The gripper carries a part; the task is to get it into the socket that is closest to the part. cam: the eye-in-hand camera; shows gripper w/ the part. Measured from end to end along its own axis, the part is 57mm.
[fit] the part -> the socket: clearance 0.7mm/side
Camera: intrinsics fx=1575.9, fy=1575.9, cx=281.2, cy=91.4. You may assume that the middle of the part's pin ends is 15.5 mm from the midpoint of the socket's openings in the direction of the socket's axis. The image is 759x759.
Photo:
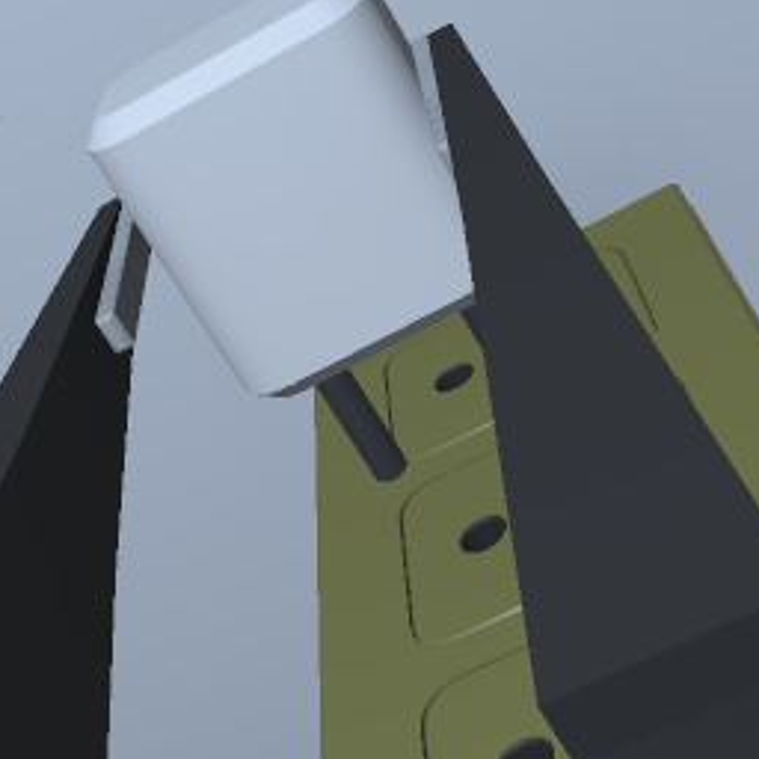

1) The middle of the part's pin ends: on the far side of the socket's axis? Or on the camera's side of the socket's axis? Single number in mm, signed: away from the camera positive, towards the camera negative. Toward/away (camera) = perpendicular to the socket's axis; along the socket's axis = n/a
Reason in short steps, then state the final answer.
Tip at (463, 437), socket at (551, 501)
Gap along the axis ≈ 15.5 mm
Pushed straight in, it lands at (523, 535)
Its miss has a component of 13.8 px towards the camera
Scale that way ≈ 4.8 px/mm
Offset = 13.8 / 4.8 = 2.9 mm
Answer: -2.9

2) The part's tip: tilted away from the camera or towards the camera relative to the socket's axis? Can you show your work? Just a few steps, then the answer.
If it were straight, the part would be seen about 60° from end-on
It's seen about 62° from end-on
Its back end leans 62 - 60 = 2° away from the camera, so its tip points towards the camera
Answer: Towards

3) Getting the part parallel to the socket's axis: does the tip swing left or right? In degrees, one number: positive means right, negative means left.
0

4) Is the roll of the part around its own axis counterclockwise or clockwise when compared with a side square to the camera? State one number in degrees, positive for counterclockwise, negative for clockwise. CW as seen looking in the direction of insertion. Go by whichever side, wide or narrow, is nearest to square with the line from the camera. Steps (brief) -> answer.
Across its tip, its midline runs from (377, 479) to (551, 394)
Square to the camera, that would run from (380, 489) to (546, 385)
So it's rolled about 11° clockwise
Answer: -11

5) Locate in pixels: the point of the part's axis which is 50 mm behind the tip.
(246, 87)

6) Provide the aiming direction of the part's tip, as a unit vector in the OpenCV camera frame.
[0.51, 0.83, 0.25]

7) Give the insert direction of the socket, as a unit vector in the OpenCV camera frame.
[0.50, 0.82, 0.28]

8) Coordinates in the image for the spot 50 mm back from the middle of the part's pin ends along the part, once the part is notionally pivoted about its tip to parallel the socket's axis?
(251, 89)

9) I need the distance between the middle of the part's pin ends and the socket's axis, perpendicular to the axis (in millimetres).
5.9 mm
